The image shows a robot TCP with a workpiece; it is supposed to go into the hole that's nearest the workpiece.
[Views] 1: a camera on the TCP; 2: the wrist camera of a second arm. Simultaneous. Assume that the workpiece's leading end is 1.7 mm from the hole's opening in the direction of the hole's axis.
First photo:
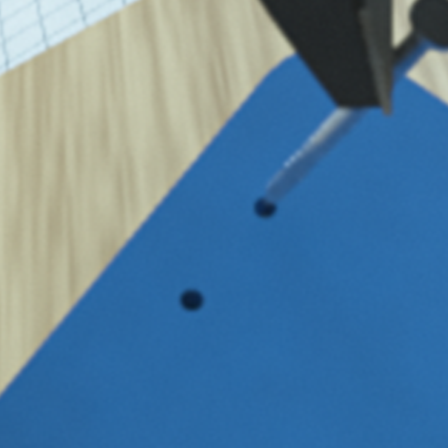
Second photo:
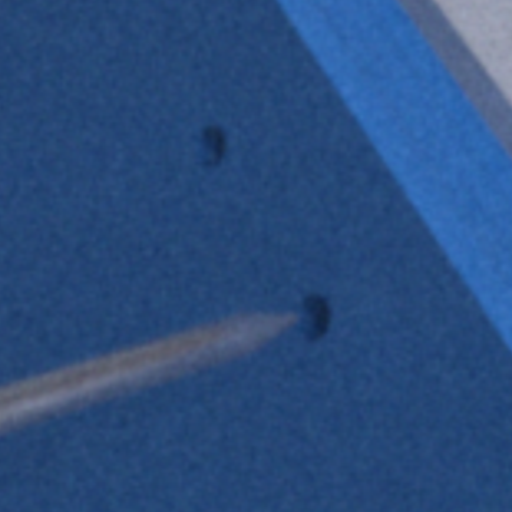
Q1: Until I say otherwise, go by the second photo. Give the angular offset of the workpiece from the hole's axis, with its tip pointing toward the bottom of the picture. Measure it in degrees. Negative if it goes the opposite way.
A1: -17
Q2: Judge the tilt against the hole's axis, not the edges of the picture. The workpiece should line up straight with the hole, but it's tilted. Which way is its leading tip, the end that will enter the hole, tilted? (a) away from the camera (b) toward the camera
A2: b
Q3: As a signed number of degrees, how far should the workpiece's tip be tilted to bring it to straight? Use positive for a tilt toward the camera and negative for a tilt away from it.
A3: -6°
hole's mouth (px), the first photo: (265, 207)
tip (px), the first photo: (265, 202)
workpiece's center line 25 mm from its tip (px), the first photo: (328, 136)
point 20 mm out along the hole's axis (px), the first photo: (267, 144)
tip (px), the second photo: (296, 317)
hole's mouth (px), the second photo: (313, 317)
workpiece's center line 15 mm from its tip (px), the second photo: (114, 374)
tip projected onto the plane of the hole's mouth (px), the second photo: (313, 318)
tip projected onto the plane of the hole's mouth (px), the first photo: (265, 207)
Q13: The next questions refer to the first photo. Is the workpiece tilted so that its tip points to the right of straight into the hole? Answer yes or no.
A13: no
